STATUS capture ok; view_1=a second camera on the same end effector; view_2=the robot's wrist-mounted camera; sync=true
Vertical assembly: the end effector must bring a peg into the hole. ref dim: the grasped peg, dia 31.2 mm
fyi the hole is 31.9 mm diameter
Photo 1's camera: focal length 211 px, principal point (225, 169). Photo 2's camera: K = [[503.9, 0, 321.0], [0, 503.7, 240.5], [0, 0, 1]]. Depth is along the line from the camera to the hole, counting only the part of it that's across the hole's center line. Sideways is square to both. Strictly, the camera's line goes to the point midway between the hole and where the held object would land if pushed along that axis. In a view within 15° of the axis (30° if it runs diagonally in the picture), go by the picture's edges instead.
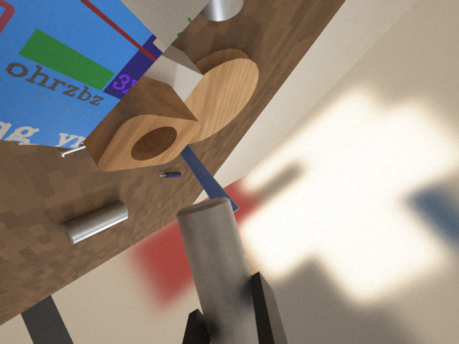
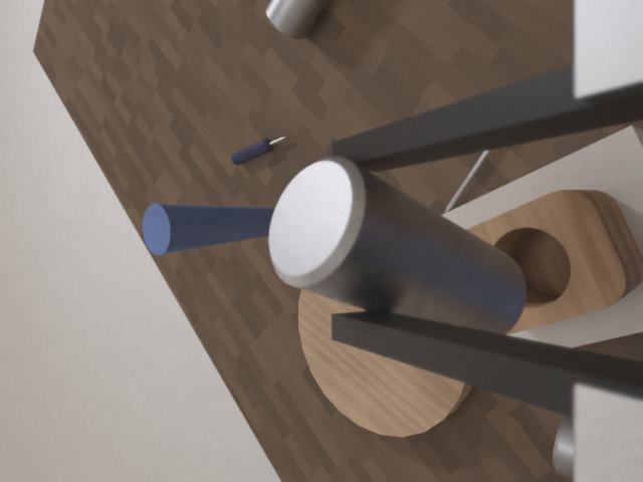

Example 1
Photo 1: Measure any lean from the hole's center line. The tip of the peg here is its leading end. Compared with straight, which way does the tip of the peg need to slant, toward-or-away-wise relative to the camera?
Away from the camera

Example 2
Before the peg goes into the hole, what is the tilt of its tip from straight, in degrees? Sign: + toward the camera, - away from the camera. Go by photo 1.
+14°

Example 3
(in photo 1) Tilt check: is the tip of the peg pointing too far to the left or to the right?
right

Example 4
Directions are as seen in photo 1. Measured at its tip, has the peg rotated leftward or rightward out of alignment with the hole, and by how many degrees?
Rightward, 19°

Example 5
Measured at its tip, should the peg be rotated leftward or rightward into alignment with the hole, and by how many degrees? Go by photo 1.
Leftward, 19°

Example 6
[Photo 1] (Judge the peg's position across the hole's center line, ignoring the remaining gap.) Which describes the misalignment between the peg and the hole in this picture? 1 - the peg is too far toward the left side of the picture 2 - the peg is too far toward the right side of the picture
2

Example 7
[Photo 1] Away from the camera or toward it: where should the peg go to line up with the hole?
Away from it

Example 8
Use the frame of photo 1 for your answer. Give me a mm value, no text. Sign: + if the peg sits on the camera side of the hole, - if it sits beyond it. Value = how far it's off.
3.6
